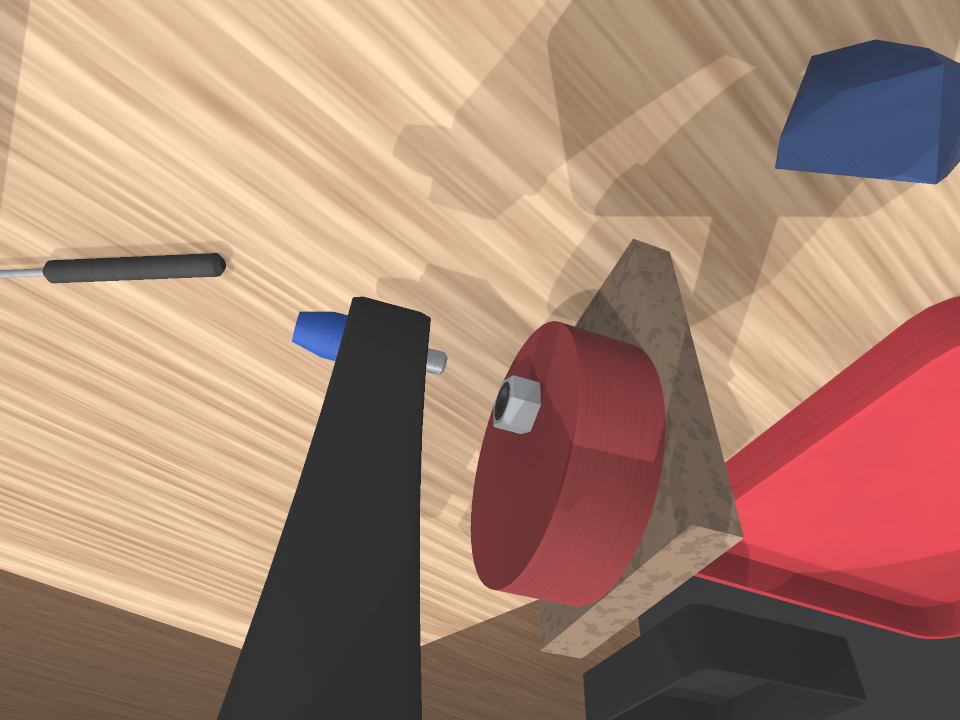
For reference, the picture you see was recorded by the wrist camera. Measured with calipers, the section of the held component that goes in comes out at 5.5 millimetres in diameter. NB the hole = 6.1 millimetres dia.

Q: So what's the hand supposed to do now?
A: Move the held component 4 mm toward the bottom of the picture and 5 mm to the near side. Then guide it straight in.
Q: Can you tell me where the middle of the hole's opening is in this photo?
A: [502, 400]
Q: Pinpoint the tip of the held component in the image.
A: [444, 364]
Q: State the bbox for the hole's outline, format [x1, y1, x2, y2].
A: [497, 388, 507, 413]
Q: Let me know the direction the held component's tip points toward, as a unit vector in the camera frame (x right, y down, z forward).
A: [0.95, 0.25, 0.21]
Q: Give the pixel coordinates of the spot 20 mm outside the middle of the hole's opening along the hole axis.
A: [418, 377]
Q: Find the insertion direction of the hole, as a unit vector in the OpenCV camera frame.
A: [0.93, 0.27, 0.23]
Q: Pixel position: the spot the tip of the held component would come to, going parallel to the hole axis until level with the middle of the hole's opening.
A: [501, 380]
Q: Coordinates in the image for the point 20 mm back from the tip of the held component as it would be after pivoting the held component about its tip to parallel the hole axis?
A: [359, 340]
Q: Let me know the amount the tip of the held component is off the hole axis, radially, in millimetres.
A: 6
